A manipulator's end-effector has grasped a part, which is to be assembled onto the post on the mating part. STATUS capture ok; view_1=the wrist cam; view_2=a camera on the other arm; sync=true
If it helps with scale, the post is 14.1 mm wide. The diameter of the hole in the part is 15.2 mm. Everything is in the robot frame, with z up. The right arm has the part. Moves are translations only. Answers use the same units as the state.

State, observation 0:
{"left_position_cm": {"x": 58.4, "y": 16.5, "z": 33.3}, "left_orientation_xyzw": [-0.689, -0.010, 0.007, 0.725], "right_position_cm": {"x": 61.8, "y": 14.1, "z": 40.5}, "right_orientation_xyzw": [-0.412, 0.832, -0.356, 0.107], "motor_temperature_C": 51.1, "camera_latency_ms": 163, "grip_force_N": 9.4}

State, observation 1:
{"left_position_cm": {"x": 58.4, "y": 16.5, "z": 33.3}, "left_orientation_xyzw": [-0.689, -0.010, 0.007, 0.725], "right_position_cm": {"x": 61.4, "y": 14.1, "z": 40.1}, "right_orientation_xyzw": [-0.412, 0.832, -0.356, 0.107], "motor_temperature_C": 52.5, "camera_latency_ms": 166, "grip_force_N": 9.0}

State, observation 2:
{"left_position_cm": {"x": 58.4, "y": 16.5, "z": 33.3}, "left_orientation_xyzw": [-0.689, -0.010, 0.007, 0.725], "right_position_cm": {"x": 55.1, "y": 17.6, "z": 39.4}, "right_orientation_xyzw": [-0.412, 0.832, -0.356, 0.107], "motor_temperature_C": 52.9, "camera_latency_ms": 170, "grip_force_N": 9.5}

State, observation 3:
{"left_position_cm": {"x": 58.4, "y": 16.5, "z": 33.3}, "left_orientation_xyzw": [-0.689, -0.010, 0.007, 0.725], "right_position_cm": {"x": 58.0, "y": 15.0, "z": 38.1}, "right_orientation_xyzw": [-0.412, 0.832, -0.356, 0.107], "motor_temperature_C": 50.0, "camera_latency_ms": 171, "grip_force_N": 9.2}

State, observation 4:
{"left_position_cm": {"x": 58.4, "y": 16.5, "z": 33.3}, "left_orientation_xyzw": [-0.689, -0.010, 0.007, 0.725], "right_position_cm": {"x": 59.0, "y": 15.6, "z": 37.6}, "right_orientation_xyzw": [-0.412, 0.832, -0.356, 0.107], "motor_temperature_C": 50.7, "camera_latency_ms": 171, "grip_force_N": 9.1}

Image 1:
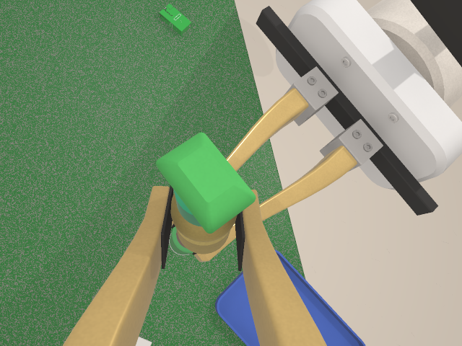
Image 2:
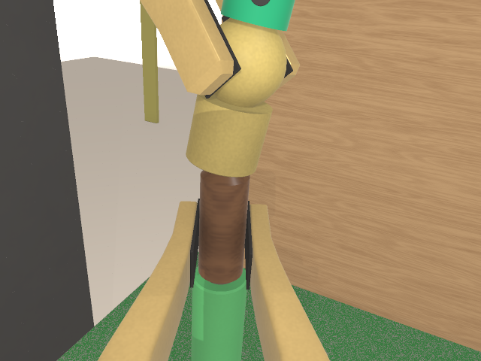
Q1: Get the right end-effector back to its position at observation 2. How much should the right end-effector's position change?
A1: {"x": -3.9, "y": 2.0, "z": 1.8}
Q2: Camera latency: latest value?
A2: 171 ms
